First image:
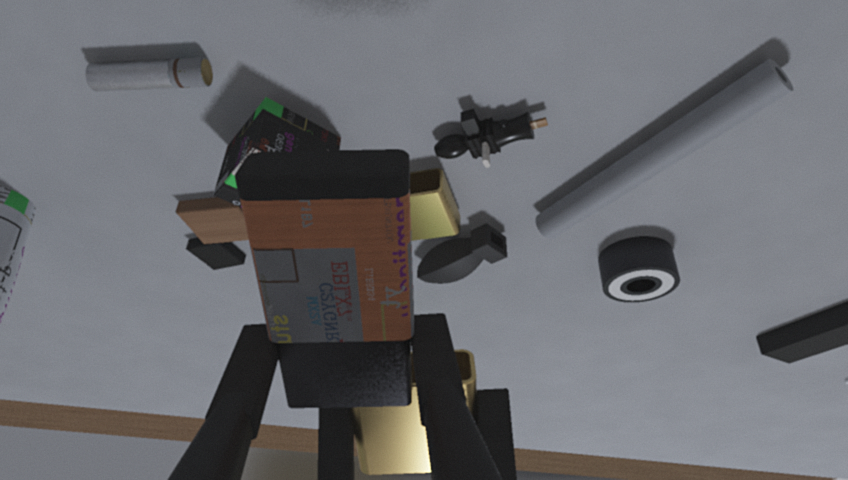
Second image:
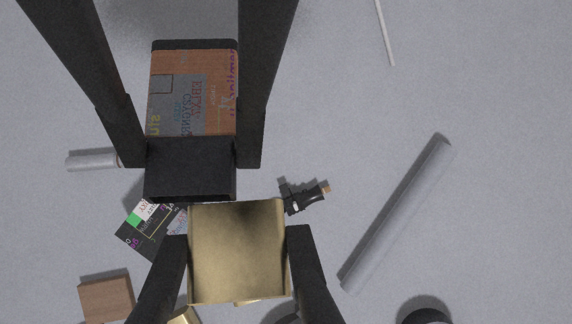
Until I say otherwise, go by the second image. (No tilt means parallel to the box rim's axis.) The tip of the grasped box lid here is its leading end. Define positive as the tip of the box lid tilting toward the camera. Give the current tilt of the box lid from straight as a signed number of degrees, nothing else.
-2
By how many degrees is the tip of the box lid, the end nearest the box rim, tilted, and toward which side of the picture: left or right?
2° to the left
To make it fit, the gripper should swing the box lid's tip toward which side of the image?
Right
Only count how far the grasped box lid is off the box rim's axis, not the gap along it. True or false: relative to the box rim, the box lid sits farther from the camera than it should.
True
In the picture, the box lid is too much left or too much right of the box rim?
Too much right
